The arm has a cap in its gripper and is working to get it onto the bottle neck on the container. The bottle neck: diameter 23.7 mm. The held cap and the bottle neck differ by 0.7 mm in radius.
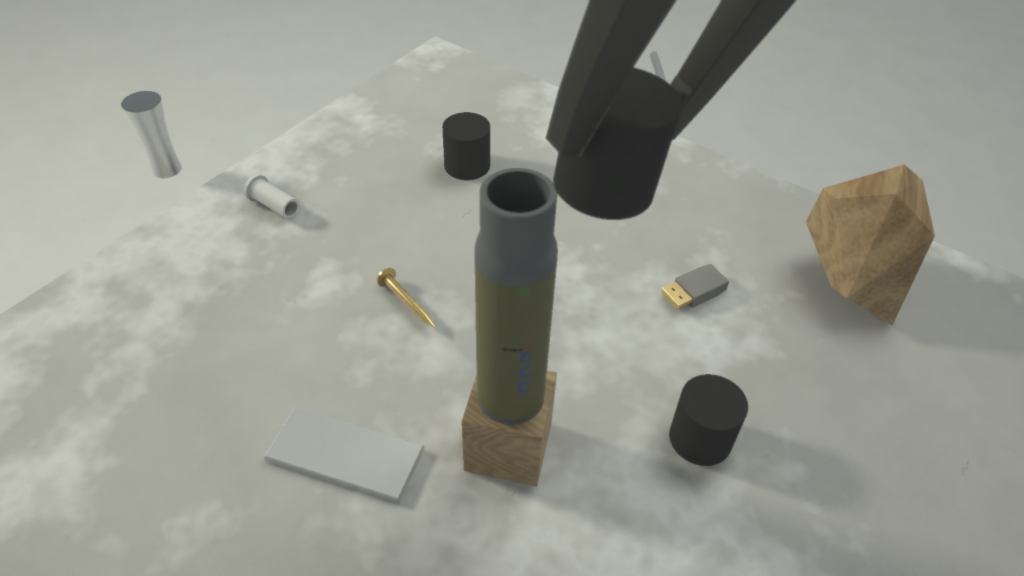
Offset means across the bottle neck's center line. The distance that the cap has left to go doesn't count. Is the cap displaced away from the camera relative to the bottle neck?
No
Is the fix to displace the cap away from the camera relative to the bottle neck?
Yes
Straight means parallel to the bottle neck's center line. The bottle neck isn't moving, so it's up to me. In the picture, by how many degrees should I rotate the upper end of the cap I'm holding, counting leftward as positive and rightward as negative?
5.2°
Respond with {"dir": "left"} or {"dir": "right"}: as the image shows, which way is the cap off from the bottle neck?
{"dir": "right"}
